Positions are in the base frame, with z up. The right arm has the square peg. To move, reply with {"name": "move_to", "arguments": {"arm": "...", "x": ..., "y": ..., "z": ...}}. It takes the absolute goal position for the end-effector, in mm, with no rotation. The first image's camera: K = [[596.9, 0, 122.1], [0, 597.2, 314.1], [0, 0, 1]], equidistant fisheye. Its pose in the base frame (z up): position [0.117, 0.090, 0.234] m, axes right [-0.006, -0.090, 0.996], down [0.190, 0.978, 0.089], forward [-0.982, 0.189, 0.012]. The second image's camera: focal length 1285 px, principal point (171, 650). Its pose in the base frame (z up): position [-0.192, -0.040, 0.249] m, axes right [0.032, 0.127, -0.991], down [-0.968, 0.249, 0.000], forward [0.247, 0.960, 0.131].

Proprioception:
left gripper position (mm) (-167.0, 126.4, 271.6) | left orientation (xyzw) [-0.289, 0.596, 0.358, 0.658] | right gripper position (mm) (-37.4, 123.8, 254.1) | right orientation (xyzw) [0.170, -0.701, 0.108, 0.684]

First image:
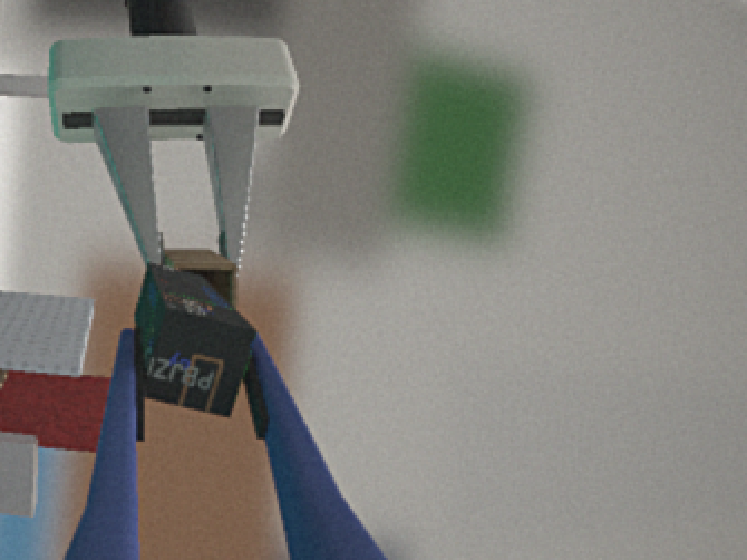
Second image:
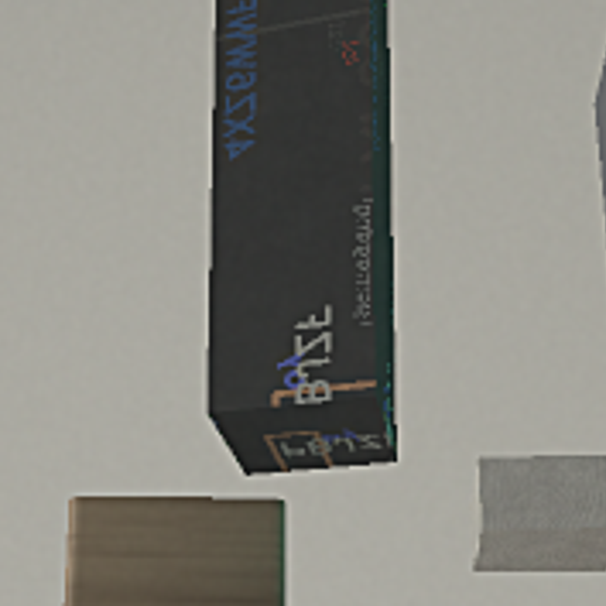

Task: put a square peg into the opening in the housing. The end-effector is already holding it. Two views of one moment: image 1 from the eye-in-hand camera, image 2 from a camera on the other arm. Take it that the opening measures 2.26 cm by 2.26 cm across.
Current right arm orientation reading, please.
[0.170, -0.701, 0.108, 0.684]

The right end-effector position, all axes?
(-37.4, 123.8, 254.1)

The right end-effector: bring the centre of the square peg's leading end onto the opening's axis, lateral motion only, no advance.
{"name": "move_to", "arguments": {"arm": "right", "x": -37.5, "y": 124.6, "z": 271.4}}

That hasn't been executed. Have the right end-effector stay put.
{"name": "move_to", "arguments": {"arm": "right", "x": -37.4, "y": 123.8, "z": 254.1}}
